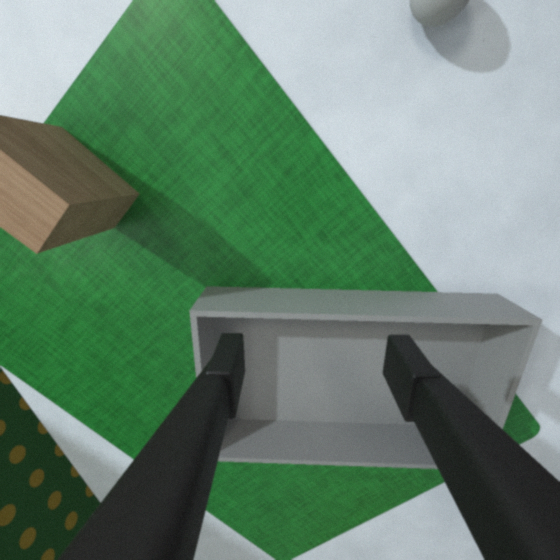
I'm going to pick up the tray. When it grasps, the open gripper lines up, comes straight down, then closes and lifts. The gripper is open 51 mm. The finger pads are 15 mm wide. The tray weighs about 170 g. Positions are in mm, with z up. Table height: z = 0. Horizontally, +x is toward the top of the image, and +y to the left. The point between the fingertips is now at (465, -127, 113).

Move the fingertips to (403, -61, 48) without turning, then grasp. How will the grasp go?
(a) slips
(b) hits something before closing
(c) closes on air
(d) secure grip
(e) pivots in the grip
c

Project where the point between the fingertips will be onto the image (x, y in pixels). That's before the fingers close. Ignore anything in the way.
(199, 374)
